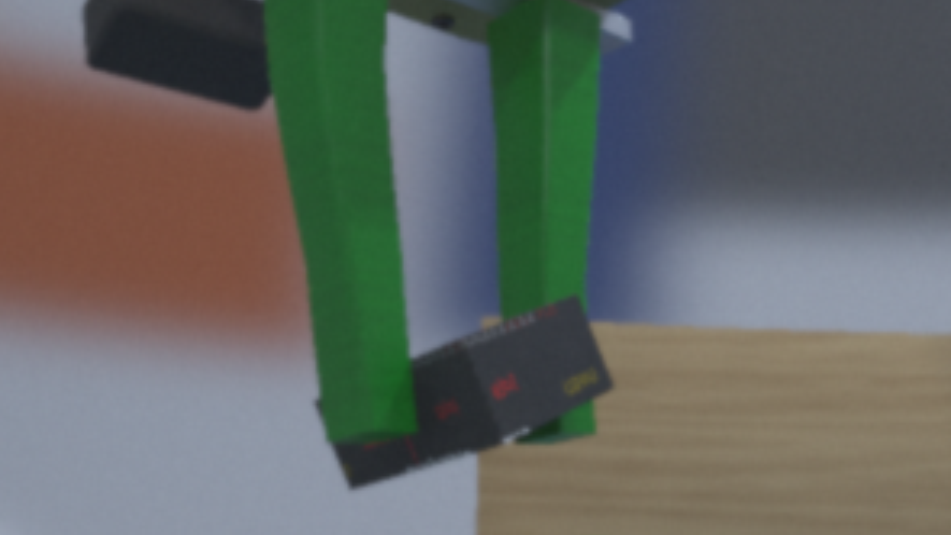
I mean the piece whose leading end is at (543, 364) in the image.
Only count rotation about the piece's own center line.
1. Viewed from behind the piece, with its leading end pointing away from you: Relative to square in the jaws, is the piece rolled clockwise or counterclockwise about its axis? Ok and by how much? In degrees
Clockwise, 19.6°
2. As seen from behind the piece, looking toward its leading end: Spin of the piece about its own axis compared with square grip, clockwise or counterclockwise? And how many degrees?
Clockwise, 19.6°
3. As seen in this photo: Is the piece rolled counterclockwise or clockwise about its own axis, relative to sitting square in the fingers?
Counterclockwise
